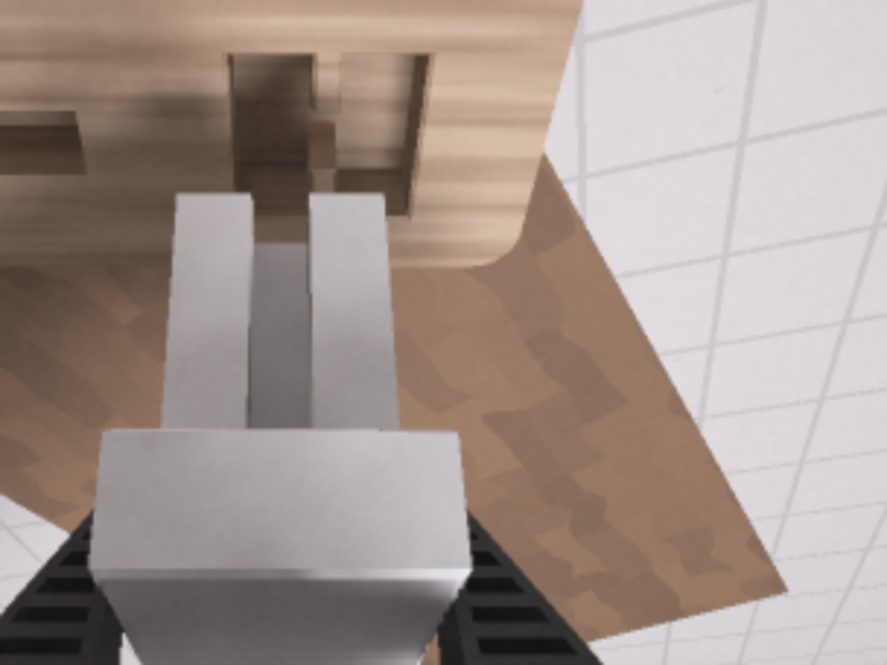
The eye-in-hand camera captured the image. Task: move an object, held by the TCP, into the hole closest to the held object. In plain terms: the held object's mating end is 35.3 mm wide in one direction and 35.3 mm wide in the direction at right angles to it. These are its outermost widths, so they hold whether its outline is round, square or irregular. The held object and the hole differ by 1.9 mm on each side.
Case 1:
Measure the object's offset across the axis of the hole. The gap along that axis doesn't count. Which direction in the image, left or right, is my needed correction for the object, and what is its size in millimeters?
Right, 9.3 mm
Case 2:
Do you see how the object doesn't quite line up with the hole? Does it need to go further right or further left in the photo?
It needs to go further right.
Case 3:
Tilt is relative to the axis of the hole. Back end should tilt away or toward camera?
toward
